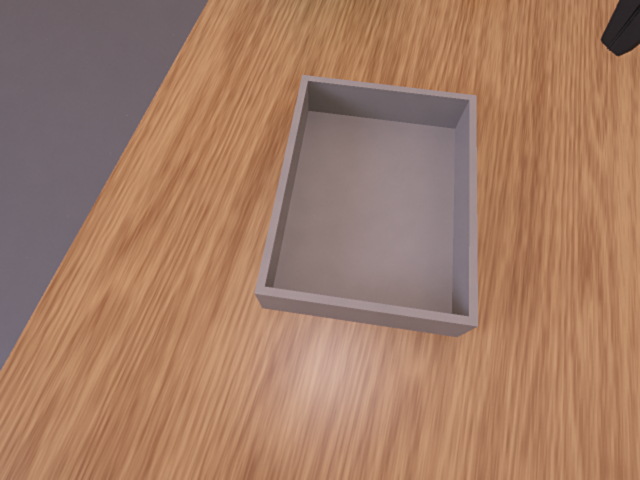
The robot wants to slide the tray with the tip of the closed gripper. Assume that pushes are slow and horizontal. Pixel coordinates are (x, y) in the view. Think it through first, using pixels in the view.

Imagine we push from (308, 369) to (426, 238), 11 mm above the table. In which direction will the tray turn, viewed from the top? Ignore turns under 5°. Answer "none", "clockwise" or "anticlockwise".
Center of mass: (373, 201)
Looking along the push, its line passes 36 mm right of the center of mass.
Pushing on the right turns it counterclockwise.
Answer: anticlockwise
